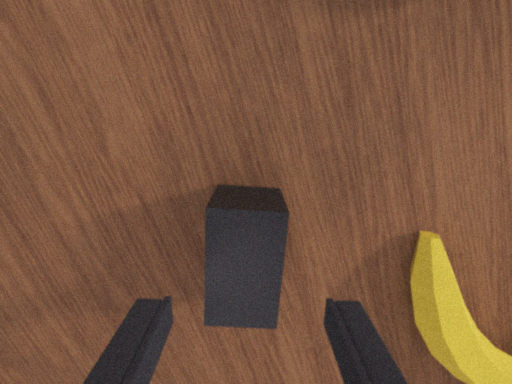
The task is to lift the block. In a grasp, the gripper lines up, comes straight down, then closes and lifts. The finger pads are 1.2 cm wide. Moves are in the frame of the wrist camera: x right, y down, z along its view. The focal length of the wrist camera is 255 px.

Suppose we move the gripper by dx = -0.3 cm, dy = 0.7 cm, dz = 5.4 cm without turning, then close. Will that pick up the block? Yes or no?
Yes

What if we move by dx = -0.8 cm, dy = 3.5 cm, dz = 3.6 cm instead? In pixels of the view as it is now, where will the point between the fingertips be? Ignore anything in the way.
(235, 344)

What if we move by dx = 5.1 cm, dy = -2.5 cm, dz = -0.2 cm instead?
(388, 244)

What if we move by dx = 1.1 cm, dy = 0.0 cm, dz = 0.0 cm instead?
(277, 309)

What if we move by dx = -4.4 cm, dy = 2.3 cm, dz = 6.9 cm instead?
(184, 295)

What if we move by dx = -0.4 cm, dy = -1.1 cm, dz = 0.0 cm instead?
(237, 279)

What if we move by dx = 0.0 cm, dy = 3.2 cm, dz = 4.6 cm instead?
(251, 329)
